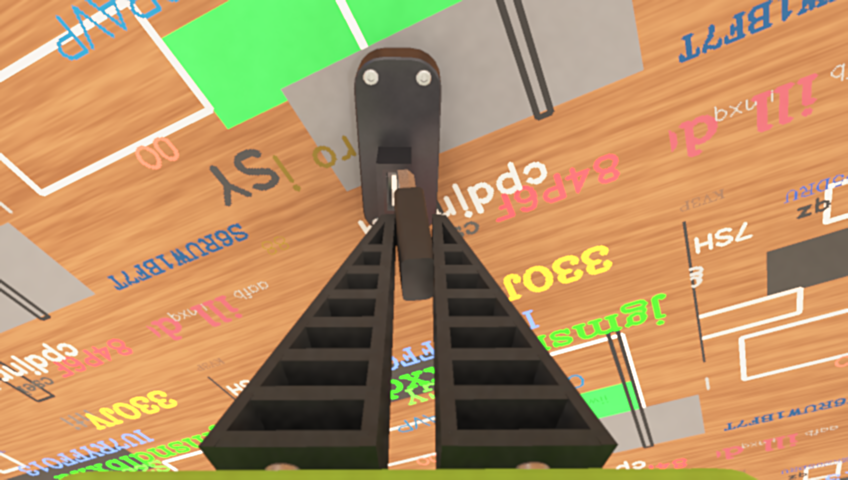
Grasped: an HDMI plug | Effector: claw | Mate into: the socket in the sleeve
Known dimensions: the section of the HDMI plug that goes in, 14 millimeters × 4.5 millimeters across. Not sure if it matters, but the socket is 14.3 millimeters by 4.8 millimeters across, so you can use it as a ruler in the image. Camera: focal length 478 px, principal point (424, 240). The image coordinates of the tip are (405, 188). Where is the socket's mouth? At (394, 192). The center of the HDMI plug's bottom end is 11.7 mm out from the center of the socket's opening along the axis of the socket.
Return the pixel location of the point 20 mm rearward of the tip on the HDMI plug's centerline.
(412, 238)
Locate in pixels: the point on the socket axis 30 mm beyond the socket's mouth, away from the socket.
(389, 251)
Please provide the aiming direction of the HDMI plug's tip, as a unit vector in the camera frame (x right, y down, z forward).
[-0.11, -0.73, 0.67]
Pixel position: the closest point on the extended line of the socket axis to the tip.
(392, 212)
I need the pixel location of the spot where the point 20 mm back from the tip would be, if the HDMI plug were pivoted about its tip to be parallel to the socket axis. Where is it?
(404, 229)
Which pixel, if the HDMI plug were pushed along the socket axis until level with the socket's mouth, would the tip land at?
(406, 168)
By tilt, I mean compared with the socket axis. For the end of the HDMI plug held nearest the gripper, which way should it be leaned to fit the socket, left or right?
left
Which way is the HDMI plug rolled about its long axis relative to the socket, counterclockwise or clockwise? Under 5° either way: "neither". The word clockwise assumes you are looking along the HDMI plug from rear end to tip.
neither
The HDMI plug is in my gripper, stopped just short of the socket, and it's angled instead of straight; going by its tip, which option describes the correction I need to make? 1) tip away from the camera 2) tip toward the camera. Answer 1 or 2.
1
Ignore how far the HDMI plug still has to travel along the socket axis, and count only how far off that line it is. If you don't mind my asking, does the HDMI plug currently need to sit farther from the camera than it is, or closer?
farther
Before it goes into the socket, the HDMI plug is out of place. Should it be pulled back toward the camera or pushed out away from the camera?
Pushed out
